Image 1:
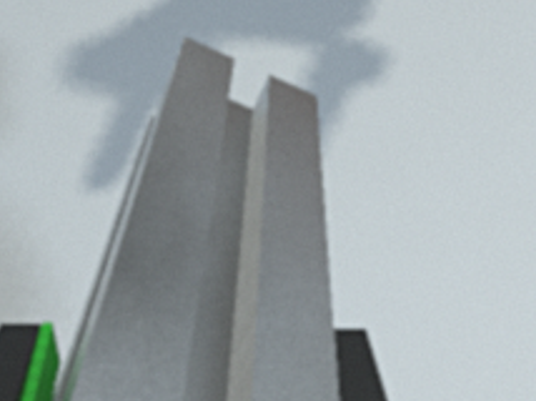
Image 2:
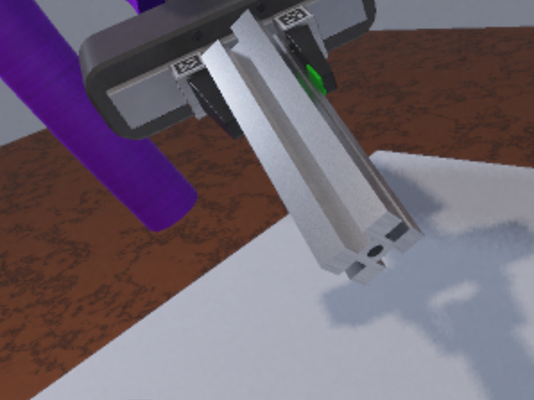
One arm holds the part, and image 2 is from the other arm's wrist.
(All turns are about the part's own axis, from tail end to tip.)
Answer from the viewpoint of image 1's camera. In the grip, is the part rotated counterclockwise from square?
No

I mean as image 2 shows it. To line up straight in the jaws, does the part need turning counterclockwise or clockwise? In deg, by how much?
Clockwise, 24°
